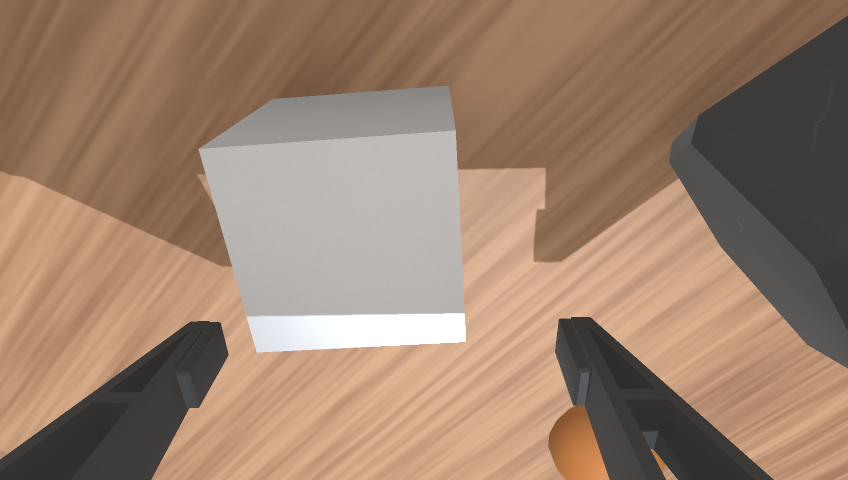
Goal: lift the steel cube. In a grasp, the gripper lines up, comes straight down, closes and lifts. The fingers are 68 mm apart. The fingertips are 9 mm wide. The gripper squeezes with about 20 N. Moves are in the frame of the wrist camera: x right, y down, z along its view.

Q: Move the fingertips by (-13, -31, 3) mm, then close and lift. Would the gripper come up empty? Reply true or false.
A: false

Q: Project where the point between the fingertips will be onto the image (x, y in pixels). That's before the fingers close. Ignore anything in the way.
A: (328, 187)

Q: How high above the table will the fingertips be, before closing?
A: 8 mm

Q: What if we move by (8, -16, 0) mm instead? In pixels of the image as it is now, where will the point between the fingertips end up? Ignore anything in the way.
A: (430, 257)

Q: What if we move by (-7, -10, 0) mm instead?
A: (356, 287)
